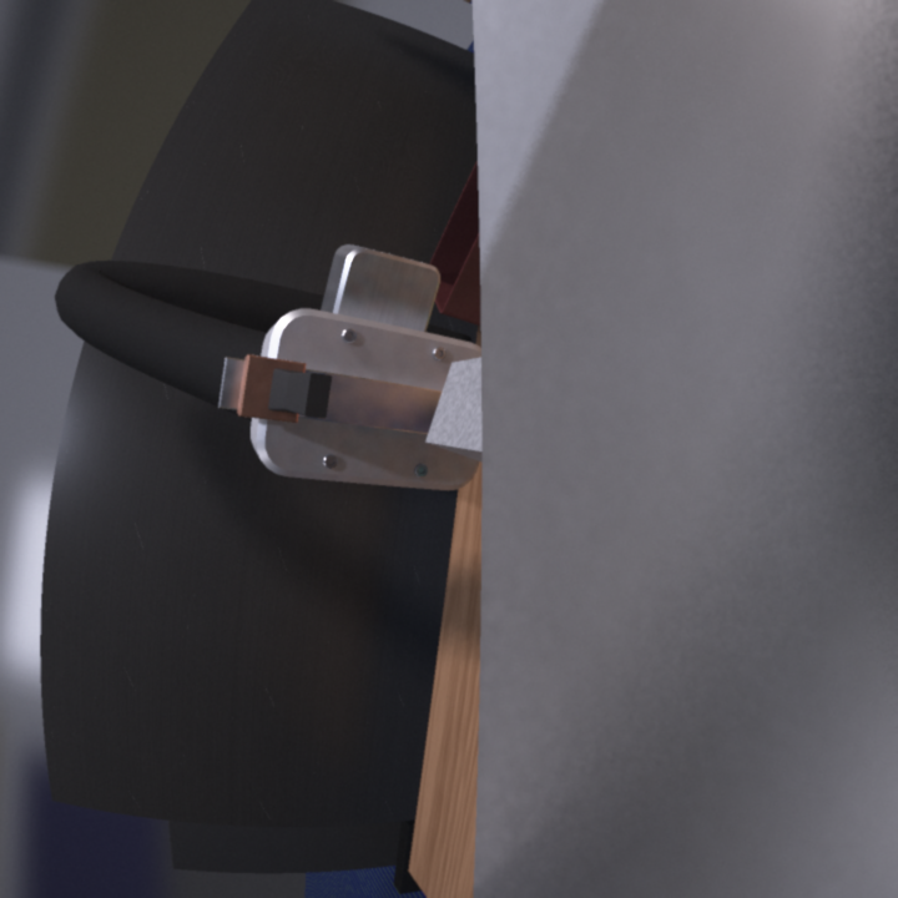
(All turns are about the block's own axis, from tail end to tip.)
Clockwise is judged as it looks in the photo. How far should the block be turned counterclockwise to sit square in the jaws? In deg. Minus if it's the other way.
20

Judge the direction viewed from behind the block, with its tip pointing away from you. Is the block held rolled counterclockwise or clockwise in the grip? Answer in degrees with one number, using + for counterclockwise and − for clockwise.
-20

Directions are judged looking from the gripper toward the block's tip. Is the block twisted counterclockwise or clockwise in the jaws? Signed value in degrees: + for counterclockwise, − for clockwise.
-20

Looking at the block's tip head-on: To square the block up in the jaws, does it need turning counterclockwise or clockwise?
Clockwise
